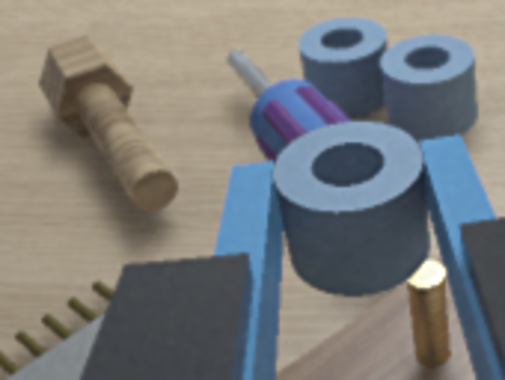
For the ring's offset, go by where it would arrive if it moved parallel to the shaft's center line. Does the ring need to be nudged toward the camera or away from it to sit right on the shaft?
Away from it

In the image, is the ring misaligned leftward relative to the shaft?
Yes

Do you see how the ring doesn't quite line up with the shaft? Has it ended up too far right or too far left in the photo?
It's ended up too far left.
